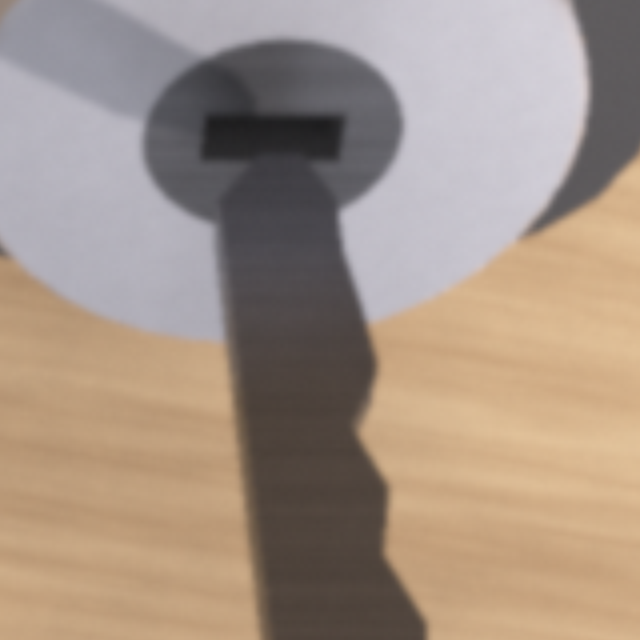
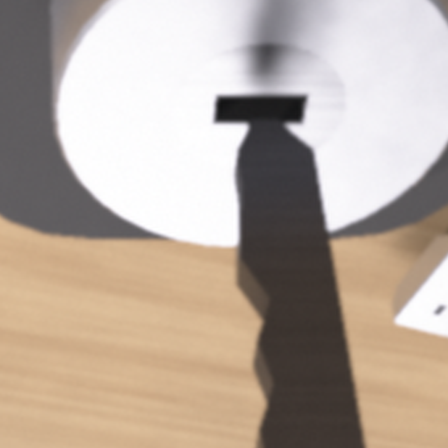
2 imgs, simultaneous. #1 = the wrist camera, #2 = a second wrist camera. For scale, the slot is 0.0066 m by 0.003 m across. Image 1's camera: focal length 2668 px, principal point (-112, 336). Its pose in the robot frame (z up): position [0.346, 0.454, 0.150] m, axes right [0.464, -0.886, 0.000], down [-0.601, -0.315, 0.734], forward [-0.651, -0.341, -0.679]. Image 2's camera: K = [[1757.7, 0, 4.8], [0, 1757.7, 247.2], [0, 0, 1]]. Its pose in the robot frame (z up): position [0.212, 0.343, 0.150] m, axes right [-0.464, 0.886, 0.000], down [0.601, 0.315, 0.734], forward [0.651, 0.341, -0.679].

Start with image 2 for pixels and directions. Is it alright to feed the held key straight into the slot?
Yes. It's lined up and straight, so guide it straight in.
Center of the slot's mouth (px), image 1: (272, 137)
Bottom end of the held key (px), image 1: (277, 173)
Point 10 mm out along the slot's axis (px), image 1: (294, 291)
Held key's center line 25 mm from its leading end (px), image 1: (339, 607)
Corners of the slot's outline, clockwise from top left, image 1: (204, 114), (346, 114), (339, 160), (198, 160)
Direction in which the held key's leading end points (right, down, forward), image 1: [0.00, -0.73, 0.68]
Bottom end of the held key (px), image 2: (263, 132)
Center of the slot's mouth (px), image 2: (259, 109)
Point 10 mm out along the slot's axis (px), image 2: (274, 210)
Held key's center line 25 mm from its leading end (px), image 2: (304, 419)
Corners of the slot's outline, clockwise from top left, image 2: (214, 93), (309, 93), (303, 124), (211, 124)
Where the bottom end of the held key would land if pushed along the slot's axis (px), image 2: (259, 109)
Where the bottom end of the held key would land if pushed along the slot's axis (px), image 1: (272, 137)
